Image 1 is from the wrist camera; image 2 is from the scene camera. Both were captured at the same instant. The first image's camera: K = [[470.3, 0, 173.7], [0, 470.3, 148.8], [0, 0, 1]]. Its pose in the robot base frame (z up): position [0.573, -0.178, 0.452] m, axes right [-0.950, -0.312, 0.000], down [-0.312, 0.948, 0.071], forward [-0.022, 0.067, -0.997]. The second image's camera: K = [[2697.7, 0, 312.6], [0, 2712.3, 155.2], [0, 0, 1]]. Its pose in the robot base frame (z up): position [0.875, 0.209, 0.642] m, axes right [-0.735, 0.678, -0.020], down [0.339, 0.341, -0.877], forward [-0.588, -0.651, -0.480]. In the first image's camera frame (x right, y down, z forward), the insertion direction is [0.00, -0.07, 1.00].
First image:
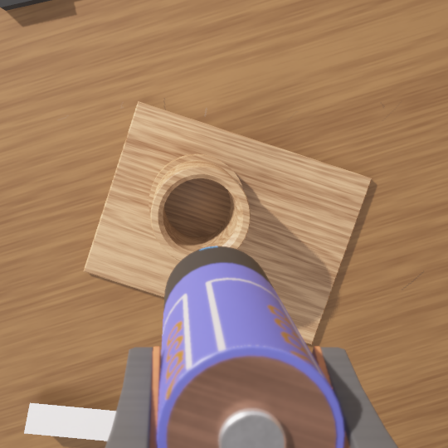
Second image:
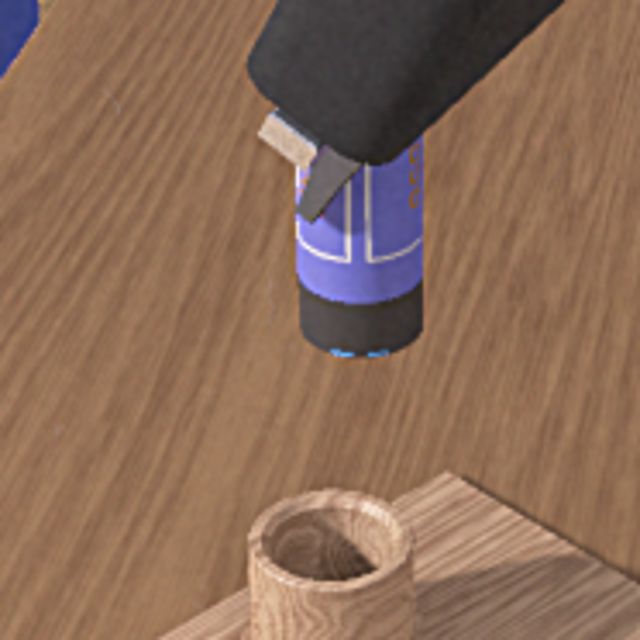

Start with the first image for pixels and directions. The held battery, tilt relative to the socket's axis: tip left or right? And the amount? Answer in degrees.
0 degrees

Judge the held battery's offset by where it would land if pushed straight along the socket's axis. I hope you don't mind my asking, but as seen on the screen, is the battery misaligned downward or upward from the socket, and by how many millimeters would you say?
Downward, 7.8 mm

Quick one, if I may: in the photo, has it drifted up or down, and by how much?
Down, 7.8 mm

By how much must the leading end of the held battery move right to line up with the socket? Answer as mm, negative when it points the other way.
-1.0

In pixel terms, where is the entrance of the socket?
[200, 216]

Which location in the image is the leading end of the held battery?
[217, 297]

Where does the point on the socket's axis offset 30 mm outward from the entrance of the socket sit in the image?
[206, 238]

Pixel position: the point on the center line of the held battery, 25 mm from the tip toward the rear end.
[229, 348]

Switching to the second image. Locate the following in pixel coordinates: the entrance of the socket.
[331, 537]

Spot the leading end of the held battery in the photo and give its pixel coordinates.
[361, 325]

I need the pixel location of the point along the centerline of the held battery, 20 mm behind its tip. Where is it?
[360, 242]

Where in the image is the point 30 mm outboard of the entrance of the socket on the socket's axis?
[328, 424]

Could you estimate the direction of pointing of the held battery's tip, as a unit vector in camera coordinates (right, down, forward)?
[0.02, 0.88, 0.48]

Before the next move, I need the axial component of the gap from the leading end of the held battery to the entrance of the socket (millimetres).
56.5

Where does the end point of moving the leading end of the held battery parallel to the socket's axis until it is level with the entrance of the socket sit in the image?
[364, 545]

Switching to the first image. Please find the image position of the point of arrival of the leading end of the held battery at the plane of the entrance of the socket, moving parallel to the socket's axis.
[203, 237]

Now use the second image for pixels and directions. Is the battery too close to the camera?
Yes.

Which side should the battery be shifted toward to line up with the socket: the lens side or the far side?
the far side

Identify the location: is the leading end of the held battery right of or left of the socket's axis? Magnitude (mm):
7.3 mm right

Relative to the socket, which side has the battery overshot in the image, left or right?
Right
